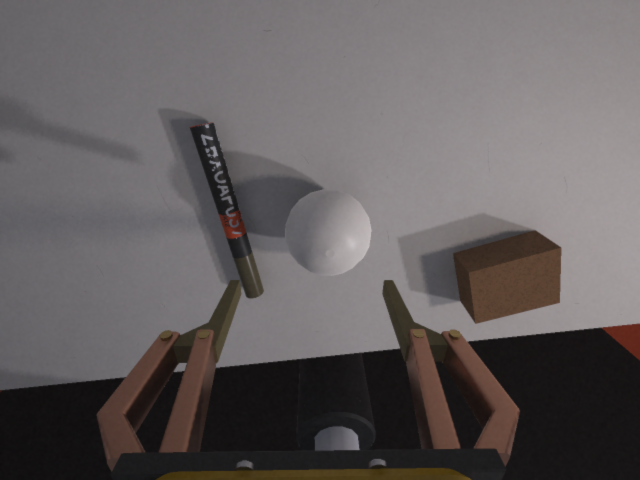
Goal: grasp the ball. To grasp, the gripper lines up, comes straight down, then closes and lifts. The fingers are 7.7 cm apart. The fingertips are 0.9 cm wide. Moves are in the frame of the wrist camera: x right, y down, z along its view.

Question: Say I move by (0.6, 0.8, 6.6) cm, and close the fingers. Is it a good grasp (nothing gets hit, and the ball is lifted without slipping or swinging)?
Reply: No.
